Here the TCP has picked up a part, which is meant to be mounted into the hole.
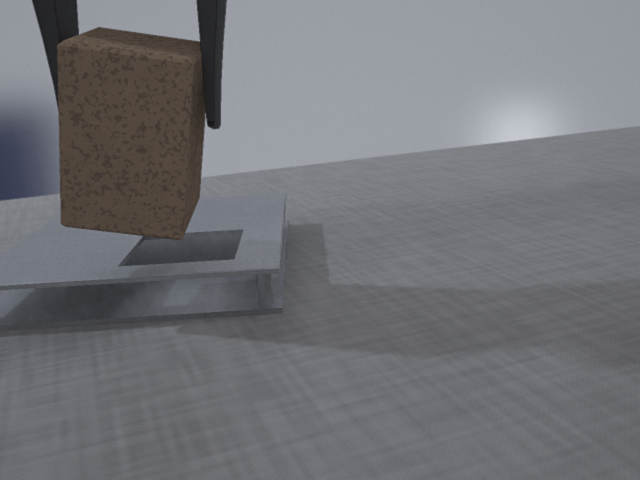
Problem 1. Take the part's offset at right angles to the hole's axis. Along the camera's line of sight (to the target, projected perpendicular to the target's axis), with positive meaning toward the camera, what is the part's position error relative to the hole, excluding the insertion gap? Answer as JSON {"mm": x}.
{"mm": 7.7}

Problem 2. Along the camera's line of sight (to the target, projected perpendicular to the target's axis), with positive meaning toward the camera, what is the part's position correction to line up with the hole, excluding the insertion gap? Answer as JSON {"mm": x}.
{"mm": -7.7}

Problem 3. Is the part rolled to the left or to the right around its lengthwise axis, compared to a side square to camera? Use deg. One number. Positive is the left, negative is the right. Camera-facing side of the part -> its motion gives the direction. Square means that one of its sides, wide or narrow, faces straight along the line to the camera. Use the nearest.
12

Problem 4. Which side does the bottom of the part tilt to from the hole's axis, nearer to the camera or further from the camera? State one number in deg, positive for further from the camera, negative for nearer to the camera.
10

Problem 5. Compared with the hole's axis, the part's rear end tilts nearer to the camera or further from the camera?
Nearer

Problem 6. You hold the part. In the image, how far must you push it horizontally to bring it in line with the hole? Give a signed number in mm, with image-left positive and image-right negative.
-14.8 mm

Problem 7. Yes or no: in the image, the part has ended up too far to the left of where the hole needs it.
Yes

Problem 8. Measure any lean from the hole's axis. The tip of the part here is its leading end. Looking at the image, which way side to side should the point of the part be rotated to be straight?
Right

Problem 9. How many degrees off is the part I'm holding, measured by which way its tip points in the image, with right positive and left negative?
-9°

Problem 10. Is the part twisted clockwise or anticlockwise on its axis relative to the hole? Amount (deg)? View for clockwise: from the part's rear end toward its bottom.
0 degrees

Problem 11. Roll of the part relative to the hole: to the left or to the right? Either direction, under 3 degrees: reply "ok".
ok
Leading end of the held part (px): (135, 213)
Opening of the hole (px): (185, 246)
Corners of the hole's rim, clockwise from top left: (143, 235), (243, 229), (234, 259), (117, 266)
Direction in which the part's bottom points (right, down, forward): [-0.14, 0.90, 0.40]
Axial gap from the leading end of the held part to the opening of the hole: 15.3 mm
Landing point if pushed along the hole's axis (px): (142, 257)
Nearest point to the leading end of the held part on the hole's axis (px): (180, 203)
